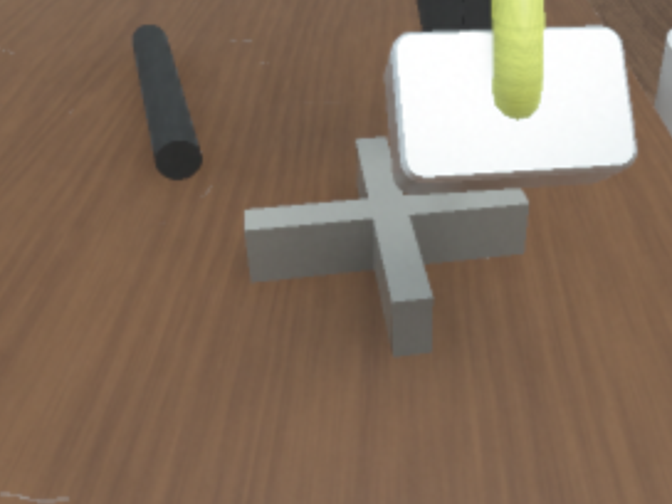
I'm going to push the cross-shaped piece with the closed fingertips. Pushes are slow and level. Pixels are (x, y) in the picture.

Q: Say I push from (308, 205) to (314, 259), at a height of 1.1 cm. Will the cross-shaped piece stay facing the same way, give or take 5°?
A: No.
